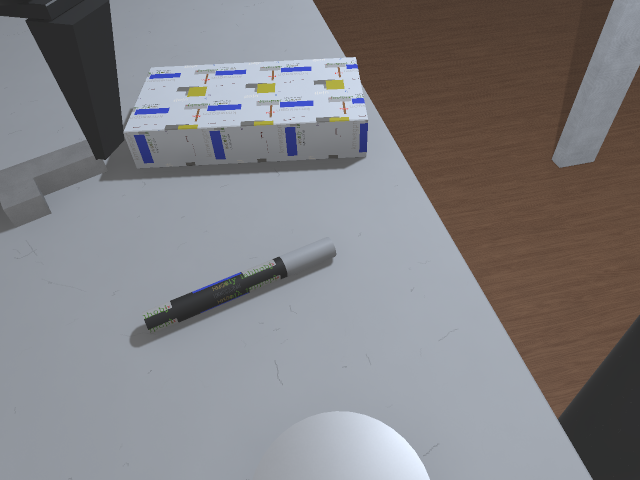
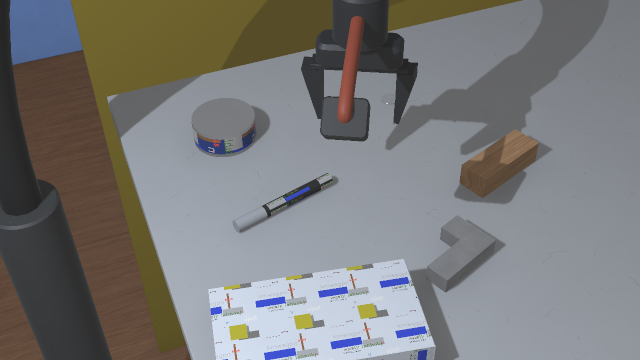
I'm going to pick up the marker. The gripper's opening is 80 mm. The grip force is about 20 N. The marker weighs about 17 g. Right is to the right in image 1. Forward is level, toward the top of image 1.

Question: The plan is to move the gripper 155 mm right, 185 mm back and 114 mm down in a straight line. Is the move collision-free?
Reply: No.
